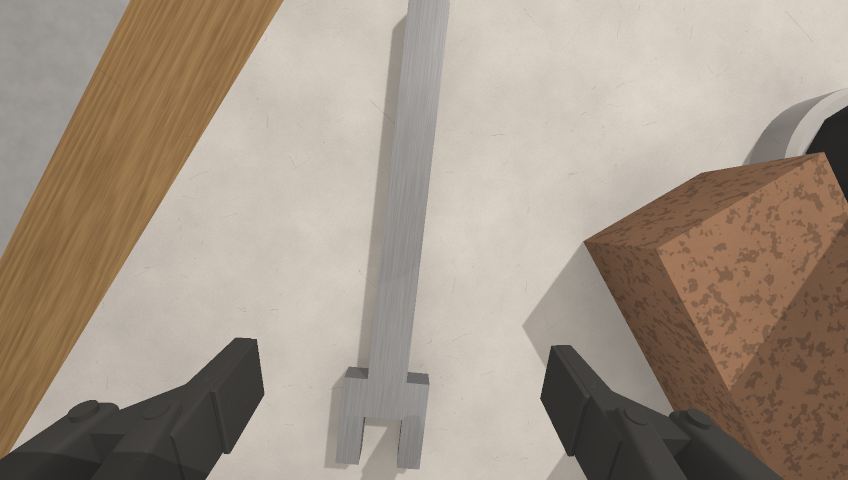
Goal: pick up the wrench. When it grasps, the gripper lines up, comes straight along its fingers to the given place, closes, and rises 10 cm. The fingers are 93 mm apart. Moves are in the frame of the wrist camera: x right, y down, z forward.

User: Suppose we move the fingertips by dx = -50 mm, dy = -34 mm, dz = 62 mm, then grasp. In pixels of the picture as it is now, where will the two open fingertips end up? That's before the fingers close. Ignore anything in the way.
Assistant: (228, 253) and (406, 259)

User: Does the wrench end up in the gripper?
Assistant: No.
